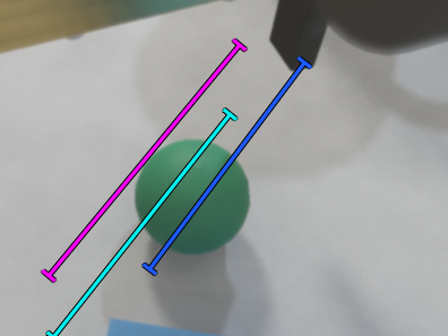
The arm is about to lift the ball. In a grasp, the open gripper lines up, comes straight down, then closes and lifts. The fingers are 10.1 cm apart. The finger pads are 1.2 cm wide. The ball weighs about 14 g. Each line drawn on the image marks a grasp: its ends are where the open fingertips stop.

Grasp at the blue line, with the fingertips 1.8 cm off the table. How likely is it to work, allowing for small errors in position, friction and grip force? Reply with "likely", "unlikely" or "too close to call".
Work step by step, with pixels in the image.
Open fingertips: (149, 269) and (304, 62)
Way in: clear.
The fingers overlap it by 1.8 cm from their tips.
Width at the pads: 3.5 cm
Once gripped, the pads press on it head-on.
Weight: about 14 g
Center of mass: (191, 196), 0.3 cm horizontally from the middle of where it's gripped
The pads can hold that.
Answer: likely
